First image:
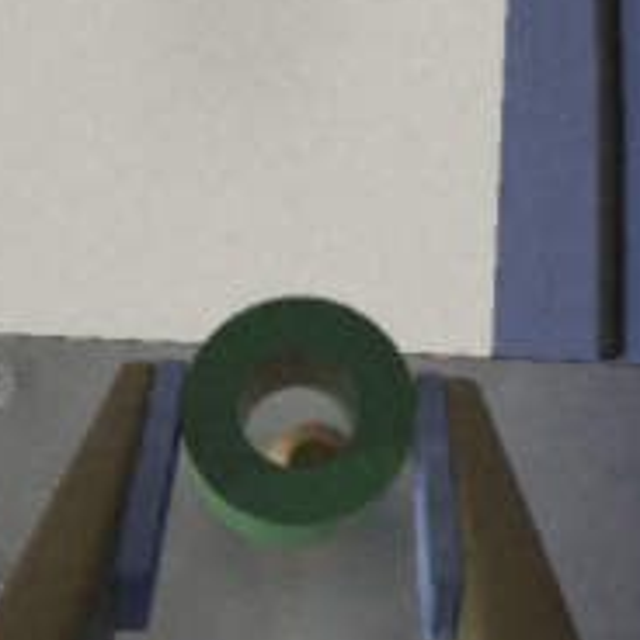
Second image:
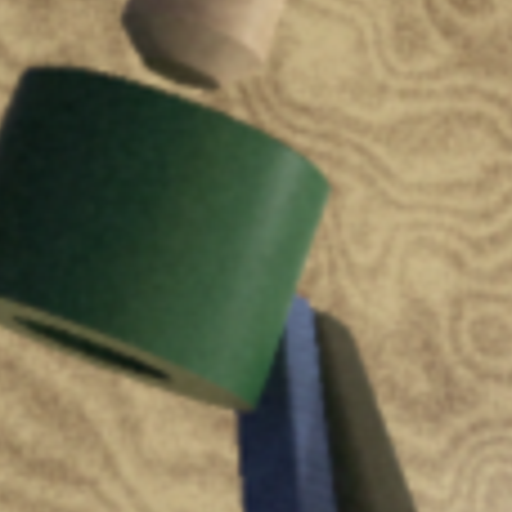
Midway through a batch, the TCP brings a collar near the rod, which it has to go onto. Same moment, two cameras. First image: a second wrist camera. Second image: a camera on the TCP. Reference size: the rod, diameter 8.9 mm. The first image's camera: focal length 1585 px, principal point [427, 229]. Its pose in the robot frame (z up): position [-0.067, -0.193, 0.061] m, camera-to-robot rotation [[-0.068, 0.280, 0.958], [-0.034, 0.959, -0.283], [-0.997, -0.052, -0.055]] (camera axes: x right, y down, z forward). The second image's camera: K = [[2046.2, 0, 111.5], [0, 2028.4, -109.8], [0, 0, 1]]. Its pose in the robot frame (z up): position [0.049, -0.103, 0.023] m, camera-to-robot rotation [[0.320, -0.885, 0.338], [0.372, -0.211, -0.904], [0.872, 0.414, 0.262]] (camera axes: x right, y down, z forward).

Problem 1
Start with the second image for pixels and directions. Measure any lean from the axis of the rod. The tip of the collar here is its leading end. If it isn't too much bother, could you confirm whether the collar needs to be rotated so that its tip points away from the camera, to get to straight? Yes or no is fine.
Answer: Yes

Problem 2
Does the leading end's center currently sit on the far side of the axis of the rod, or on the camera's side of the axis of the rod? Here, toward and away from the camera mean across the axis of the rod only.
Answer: far side

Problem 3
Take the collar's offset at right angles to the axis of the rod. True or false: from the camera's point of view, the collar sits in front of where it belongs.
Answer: False
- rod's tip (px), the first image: [312, 465]
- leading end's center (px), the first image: [297, 440]
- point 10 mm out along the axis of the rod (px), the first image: [312, 450]
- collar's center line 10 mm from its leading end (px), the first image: [299, 417]
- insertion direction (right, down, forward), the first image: [-0.07, 0.28, 0.96]
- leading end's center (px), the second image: [175, 130]
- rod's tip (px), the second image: [180, 73]
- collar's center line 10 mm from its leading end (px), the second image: [115, 288]
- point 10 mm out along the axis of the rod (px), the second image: [126, 232]
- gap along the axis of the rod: 2.8 mm
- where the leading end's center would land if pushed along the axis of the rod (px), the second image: [189, 87]
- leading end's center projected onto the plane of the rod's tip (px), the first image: [297, 445]
